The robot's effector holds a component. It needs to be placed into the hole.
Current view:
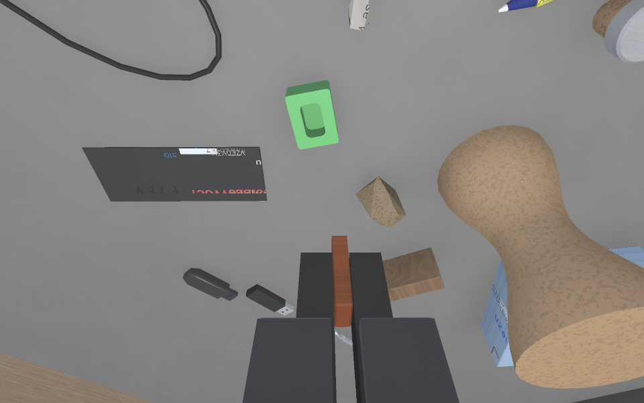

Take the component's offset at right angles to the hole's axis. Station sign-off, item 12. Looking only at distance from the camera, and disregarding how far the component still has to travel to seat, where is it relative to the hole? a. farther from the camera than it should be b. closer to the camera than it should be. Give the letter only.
a
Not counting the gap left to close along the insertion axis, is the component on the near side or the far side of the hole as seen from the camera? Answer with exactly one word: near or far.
far
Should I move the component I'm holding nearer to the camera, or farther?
I should move it nearer.
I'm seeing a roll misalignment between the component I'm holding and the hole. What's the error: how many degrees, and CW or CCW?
10° CW
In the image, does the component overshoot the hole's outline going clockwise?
Yes.
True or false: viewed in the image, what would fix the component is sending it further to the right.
False
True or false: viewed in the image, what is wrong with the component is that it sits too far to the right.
True
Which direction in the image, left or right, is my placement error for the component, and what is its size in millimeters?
Right, 10.5 mm
